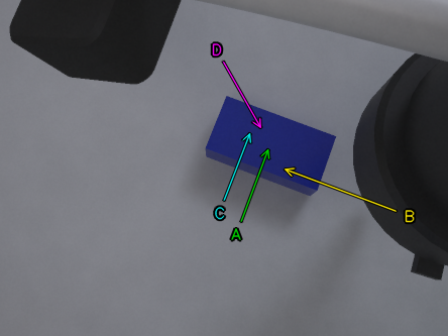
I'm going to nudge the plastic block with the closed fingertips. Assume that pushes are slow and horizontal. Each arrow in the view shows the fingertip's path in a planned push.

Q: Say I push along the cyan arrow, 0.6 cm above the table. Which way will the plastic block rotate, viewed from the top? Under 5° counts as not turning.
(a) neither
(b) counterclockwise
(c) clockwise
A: c
